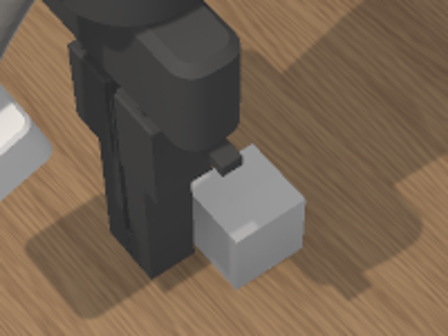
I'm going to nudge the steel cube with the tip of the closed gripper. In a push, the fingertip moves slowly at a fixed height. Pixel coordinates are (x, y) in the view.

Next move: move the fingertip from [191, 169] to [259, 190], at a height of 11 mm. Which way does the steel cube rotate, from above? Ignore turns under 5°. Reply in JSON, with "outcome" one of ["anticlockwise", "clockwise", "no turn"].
{"outcome": "clockwise"}
